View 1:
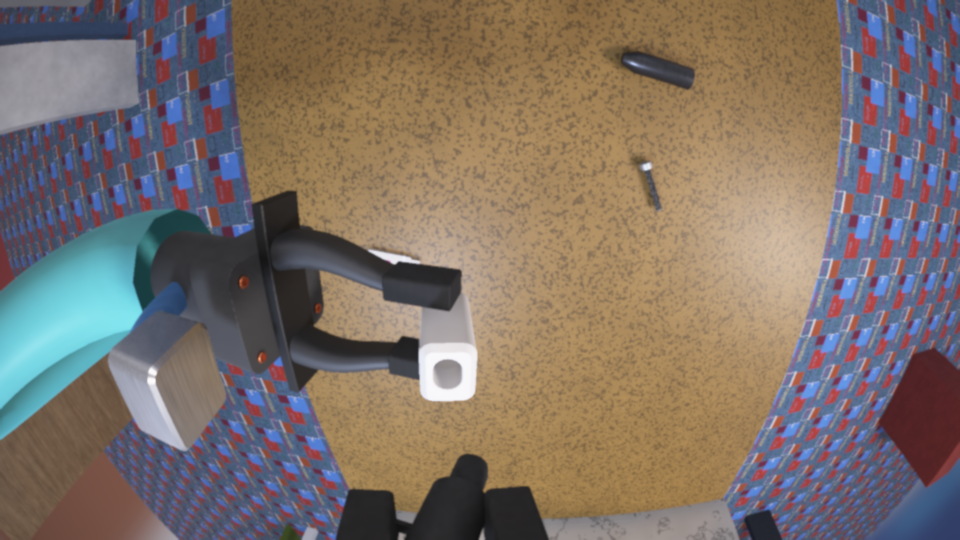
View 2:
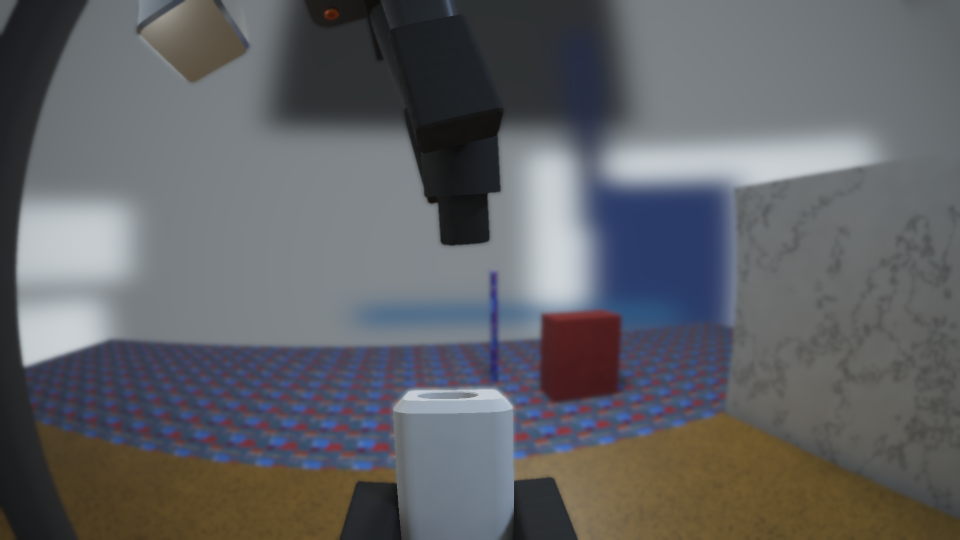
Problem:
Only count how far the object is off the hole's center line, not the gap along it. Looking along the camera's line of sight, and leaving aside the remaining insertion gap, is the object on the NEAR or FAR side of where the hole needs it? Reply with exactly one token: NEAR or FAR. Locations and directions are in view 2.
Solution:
FAR
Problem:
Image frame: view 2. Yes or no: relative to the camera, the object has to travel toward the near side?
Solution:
Yes
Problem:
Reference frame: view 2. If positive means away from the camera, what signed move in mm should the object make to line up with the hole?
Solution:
-5 mm
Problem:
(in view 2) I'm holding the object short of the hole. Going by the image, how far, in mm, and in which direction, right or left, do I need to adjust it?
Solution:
4 mm, left
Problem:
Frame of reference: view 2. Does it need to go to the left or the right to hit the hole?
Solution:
left
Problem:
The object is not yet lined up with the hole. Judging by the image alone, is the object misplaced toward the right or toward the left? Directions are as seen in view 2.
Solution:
Toward the right
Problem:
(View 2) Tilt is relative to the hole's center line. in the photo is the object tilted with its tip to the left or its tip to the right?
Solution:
right
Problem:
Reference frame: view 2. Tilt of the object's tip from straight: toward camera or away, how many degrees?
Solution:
Away, 21.8°
